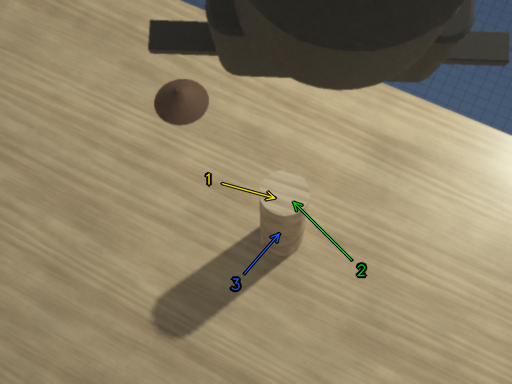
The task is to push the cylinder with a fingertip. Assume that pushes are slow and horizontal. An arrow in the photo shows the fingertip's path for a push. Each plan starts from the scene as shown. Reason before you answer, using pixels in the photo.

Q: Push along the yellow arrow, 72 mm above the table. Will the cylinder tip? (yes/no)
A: Center of mass: (283, 215)
Path: (222, 183) to (274, 198)
The push is 72 mm up, and the edge of the base is 18 mm past the center of mass.
Tipping takes table friction over about 0.2, and most tables have more.
Answer: yes

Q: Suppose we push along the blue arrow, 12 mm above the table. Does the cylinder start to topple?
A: Center of mass: (283, 215)
Path: (244, 273) to (279, 233)
The push is 12 mm up, and the edge of the base is 18 mm past the center of mass.
Tipping takes table friction over about 1.5, and most tables have less.
Answer: No.
